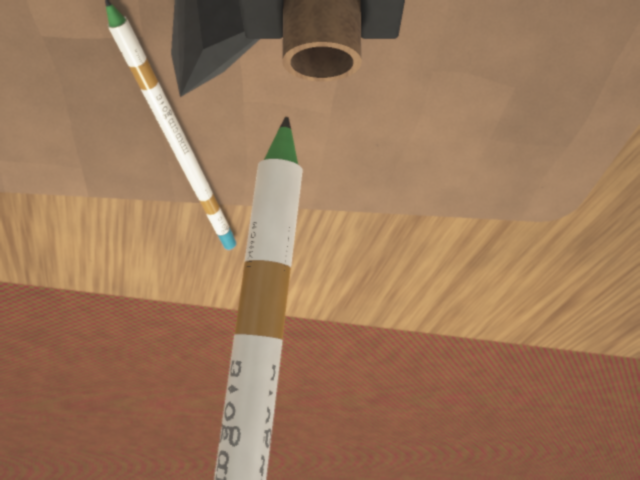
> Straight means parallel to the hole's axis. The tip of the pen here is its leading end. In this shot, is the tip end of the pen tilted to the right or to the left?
It's tilted to the right.

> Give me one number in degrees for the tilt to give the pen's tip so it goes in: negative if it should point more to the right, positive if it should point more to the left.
+6°

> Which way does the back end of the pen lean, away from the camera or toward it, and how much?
Toward the camera, 3 degrees.

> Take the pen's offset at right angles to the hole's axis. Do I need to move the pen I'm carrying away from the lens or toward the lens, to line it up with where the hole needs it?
I need to move it away from the lens.

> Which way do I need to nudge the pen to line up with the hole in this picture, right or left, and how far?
Right, 6 mm

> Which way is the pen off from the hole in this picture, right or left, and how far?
Left, 6 mm

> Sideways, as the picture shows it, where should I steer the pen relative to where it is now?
Further right
